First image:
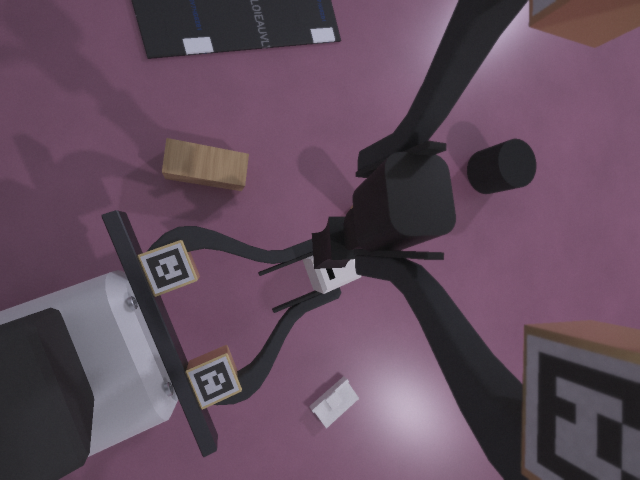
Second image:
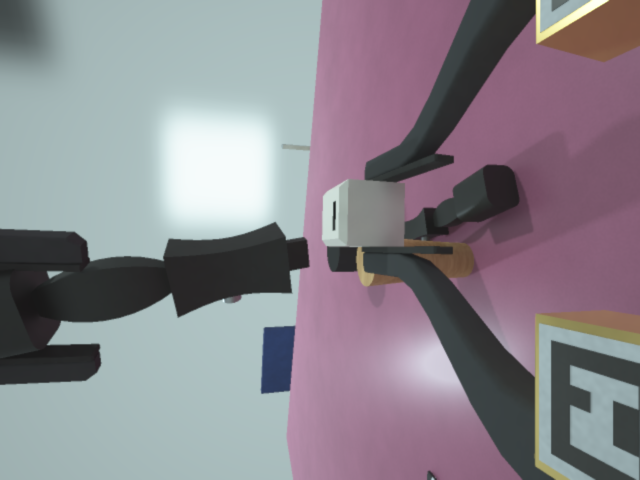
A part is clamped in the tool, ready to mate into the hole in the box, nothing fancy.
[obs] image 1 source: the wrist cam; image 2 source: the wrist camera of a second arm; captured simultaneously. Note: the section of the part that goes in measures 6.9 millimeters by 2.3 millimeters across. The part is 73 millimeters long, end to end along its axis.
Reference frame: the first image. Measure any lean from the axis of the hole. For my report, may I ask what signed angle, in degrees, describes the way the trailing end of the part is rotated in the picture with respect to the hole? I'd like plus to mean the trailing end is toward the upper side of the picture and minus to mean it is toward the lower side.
+10°
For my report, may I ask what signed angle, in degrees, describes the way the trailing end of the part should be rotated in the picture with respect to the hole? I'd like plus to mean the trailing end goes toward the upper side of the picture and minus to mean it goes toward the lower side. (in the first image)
-10°
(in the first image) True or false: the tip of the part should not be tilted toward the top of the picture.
False
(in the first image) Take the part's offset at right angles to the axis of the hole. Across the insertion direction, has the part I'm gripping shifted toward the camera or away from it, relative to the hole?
It has shifted toward the camera.
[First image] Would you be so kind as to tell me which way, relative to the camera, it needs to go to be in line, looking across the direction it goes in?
Away from the camera
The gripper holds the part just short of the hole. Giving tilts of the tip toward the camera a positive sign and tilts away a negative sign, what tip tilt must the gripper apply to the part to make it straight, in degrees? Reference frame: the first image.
+6°
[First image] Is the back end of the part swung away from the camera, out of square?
No
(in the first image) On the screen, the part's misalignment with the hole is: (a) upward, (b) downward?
(a) upward
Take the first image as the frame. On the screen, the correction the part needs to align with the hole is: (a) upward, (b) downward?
(b) downward
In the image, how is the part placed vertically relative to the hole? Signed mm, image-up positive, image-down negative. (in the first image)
+7 mm
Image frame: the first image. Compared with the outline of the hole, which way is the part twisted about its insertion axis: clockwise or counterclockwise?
It's twisted clockwise.
